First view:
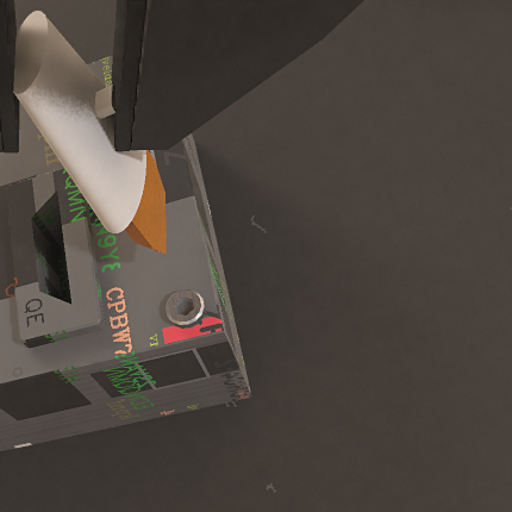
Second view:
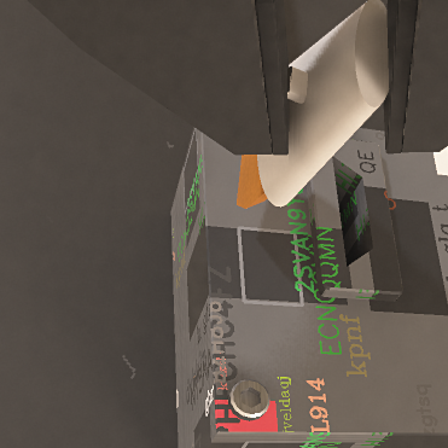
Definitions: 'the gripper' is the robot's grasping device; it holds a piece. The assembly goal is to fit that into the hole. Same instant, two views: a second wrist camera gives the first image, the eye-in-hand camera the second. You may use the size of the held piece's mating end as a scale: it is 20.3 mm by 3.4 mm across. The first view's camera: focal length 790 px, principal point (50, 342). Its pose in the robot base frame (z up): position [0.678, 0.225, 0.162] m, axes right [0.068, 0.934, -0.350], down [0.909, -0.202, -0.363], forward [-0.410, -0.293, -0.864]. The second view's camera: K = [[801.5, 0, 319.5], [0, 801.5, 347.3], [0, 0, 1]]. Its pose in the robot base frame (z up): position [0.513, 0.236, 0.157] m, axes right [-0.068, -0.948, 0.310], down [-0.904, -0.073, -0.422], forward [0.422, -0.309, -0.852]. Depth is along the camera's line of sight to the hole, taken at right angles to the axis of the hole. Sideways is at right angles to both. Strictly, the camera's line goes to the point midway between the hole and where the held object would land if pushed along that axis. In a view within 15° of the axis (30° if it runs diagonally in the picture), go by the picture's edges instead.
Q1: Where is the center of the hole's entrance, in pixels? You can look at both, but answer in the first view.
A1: (49, 249)
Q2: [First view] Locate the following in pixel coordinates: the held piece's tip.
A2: (159, 225)
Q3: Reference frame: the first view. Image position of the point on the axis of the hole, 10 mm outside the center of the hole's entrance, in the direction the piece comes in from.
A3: (29, 223)
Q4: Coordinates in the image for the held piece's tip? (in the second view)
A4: (246, 171)
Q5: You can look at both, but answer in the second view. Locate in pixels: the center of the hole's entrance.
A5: (353, 210)
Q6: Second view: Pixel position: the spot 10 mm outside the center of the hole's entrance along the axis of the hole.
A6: (372, 179)
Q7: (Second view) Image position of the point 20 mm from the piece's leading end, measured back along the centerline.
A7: (299, 121)
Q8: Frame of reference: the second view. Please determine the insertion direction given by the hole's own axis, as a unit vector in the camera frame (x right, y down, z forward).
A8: [-0.31, 0.42, 0.85]
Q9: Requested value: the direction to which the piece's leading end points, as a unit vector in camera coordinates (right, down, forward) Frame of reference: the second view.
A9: [-0.50, 0.21, 0.84]
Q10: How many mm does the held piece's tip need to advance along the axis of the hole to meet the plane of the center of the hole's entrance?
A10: 3.3 mm
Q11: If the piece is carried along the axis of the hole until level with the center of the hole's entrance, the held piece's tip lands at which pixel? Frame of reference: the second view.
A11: (241, 182)
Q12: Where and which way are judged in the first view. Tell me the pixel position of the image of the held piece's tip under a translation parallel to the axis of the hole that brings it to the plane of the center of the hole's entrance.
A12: (164, 234)
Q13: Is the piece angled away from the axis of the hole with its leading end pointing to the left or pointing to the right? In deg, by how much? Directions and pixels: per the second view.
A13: Left, 15°
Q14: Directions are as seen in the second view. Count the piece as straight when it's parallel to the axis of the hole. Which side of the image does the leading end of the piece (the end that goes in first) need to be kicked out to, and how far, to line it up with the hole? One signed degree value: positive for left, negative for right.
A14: -15°
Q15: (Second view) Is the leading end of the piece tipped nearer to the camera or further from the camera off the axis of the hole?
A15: Further
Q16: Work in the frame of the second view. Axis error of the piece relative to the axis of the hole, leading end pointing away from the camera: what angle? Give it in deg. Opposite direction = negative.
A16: +6
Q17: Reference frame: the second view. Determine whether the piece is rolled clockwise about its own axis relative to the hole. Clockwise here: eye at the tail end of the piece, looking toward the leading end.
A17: Yes
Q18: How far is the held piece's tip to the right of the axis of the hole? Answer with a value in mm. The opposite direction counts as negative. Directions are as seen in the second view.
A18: -20.9
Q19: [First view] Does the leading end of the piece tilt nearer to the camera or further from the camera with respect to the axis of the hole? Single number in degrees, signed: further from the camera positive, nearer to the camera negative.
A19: -15
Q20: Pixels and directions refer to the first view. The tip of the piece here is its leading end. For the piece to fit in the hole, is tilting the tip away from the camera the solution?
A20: Yes
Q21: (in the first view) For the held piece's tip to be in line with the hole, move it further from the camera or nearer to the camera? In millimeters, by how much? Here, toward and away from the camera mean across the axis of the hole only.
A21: Further, 10.5 mm
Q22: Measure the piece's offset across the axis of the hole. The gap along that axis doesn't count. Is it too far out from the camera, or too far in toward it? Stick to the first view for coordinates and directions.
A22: Too far in toward the camera, 10.5 mm.
